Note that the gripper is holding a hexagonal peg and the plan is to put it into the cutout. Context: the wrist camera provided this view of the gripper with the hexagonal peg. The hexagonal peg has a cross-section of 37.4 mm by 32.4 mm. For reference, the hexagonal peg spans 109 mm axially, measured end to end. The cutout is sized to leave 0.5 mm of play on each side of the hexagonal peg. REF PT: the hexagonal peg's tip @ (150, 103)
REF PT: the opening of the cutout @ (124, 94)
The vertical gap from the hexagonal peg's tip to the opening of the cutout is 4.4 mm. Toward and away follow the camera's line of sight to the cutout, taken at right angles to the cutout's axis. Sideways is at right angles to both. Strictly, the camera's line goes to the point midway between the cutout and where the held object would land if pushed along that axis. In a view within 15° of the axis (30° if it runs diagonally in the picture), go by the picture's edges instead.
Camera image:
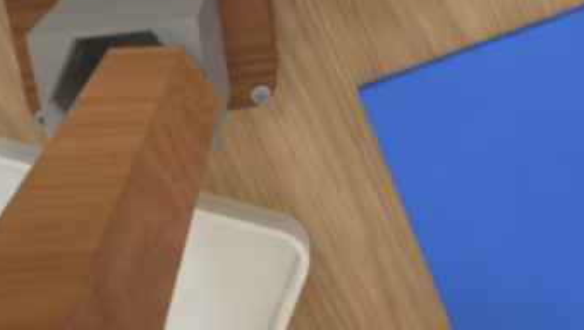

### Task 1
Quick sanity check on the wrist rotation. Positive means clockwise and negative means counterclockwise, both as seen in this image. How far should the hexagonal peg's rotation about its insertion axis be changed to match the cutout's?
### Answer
-5°

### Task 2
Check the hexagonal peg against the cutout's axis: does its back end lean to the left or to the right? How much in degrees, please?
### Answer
0°

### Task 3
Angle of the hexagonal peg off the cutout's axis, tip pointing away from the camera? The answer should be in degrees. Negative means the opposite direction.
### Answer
0

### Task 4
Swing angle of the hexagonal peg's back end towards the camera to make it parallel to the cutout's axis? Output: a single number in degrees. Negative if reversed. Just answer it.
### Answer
0

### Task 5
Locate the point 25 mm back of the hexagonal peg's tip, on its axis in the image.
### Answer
(127, 155)

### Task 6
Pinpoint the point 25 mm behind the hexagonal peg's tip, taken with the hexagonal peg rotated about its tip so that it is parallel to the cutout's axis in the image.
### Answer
(127, 155)

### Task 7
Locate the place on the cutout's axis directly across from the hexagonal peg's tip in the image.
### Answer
(119, 101)

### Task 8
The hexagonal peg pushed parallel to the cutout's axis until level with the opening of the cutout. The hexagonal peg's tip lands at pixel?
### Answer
(154, 95)

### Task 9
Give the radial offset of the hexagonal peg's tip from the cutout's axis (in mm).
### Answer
8
